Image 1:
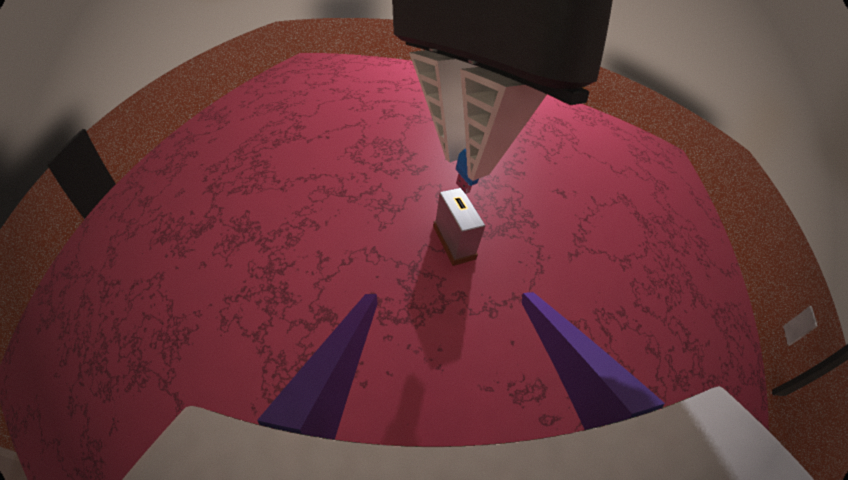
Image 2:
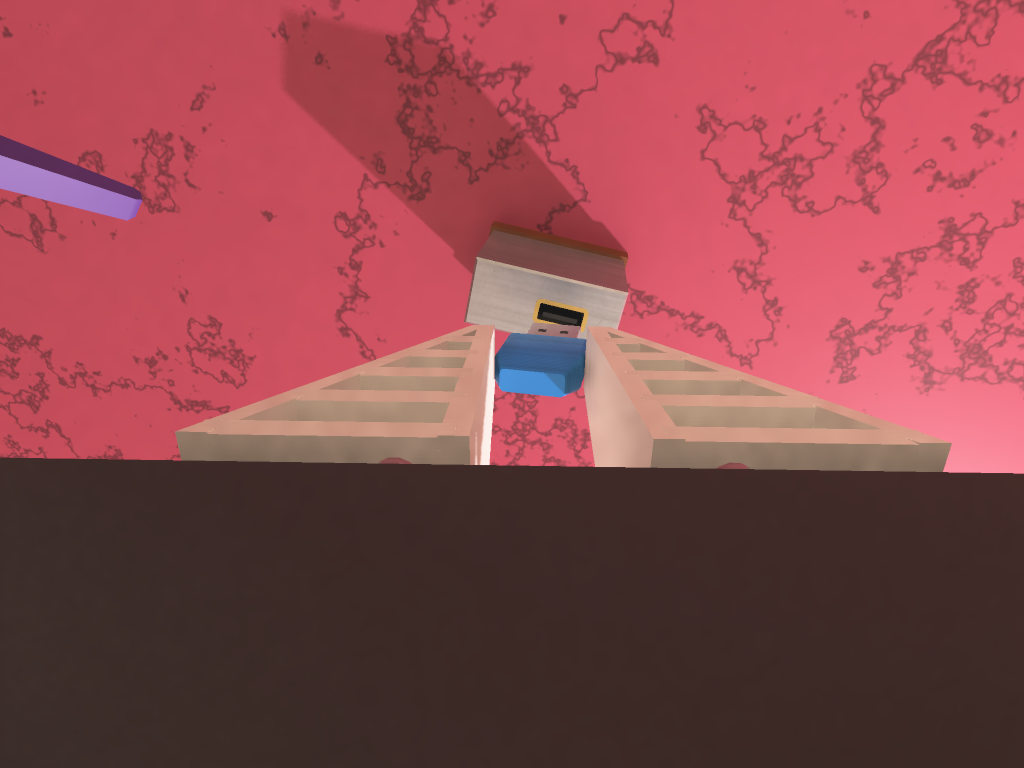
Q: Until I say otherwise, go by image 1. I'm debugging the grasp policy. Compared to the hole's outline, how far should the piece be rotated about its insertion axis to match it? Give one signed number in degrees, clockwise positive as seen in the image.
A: 11°
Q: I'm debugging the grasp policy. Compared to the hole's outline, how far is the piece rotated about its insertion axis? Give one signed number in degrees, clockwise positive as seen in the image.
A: -11°
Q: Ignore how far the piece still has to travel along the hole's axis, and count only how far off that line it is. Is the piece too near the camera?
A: Yes
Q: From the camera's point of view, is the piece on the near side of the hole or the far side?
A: The near side.
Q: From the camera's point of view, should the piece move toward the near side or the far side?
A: Toward the far side.
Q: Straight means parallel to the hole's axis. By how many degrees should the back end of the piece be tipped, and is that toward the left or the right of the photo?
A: 3°, toward the left.
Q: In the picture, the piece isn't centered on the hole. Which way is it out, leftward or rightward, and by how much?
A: Leftward, 1 mm
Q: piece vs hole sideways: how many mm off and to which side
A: 1 mm, left
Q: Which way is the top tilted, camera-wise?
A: Toward the camera.
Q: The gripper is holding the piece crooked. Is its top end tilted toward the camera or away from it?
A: toward
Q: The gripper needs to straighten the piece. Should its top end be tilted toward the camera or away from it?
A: away
